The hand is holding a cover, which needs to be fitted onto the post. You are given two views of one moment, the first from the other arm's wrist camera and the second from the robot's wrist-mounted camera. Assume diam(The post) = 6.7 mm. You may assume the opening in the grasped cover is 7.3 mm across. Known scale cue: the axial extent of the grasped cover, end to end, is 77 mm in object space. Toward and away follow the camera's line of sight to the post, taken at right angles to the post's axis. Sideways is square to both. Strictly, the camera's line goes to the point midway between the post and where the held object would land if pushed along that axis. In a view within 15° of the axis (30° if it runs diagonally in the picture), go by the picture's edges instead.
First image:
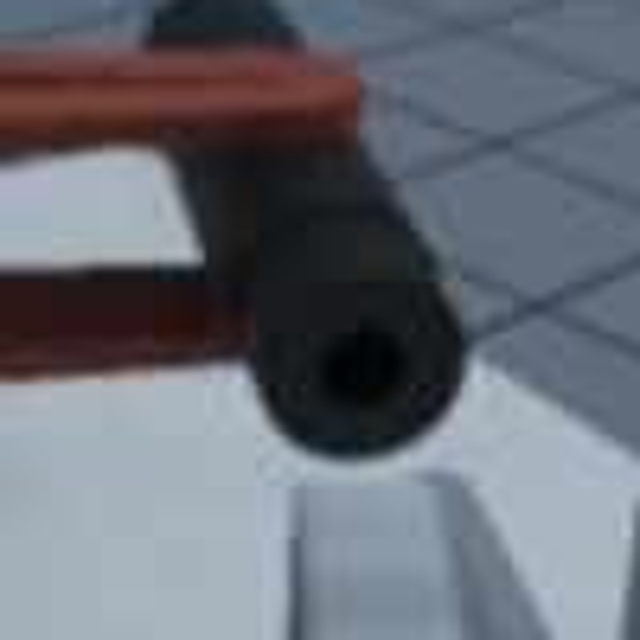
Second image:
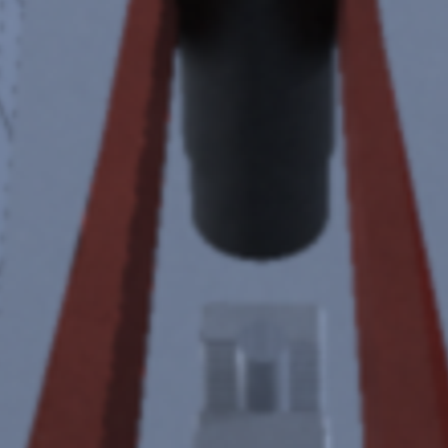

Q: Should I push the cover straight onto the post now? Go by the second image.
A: Yes. It's lined up and straight, so slide it straight on.
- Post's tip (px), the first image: [431, 513]
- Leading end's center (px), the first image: [363, 369]
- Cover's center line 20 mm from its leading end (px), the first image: [314, 265]
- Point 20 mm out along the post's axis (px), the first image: [368, 379]
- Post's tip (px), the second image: [262, 340]
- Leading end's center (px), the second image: [260, 211]
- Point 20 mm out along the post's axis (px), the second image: [260, 221]
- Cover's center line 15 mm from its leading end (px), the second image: [258, 114]
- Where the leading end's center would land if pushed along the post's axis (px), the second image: [262, 340]
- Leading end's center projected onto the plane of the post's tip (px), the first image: [431, 513]
